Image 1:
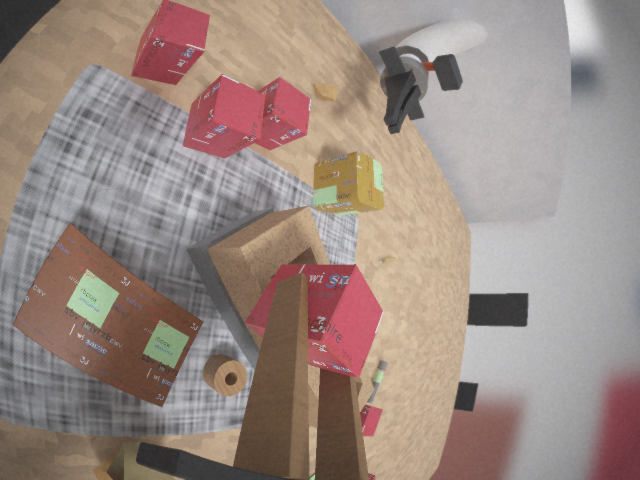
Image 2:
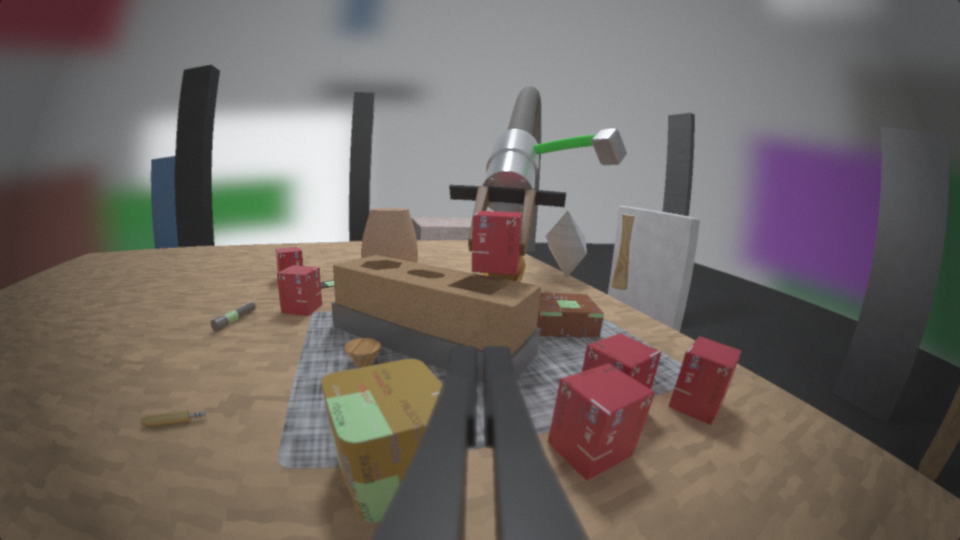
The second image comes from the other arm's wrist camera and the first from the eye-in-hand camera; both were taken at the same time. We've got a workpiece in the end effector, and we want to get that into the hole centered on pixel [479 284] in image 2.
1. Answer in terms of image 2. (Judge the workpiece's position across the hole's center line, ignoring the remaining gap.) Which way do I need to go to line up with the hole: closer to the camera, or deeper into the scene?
Closer to the camera.
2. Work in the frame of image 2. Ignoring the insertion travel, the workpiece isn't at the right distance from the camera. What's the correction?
Bring it closer to the camera.
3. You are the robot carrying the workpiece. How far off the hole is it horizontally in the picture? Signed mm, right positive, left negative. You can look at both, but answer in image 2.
+15 mm
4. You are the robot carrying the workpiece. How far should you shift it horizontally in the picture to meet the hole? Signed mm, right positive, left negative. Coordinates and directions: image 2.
-15 mm
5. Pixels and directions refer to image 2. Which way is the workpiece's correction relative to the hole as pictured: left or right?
Left
